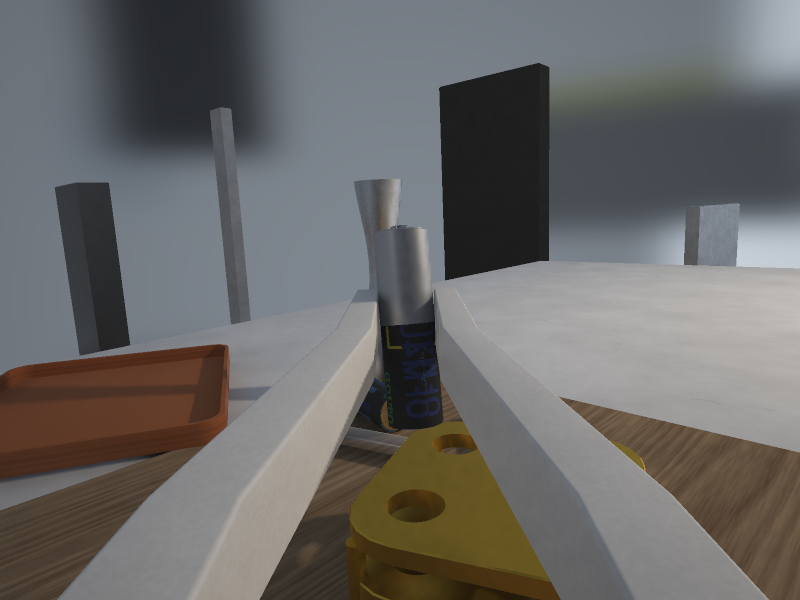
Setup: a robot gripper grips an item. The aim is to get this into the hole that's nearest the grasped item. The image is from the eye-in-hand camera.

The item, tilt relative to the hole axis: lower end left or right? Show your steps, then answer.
Lower end at [416, 423]
50 mm back along its center line: [399, 231]
If it were straight, that would be at [407, 228]
The difference has a component of 8.2 px left
At about 3.97 px/mm, that's 8.2 / 3.97 = 2.1 mm
Its tail end leans asin(2.1 / 50) = 2° that way, so its lower end points right
Answer: right
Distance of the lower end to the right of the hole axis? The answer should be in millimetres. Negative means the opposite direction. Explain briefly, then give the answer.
Lower end at [416, 423], hole at [415, 504]
Gap along the axis ≈ 22.7 mm
Pushed straight in, it lands at [419, 504]
Its miss has a component of 4.0 px right
Scale that way ≈ 3.77 px/mm
Offset = 4.0 / 3.77 = 1.1 mm
Answer: 1.1
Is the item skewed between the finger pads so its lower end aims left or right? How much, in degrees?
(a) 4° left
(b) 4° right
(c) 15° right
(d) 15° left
b
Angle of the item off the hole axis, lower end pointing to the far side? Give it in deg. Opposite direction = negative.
-10
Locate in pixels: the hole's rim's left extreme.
[385, 506]
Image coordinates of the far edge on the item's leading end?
[416, 417]
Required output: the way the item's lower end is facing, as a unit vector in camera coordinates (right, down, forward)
[0.08, 1.00, -0.02]
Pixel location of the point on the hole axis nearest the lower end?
[412, 423]
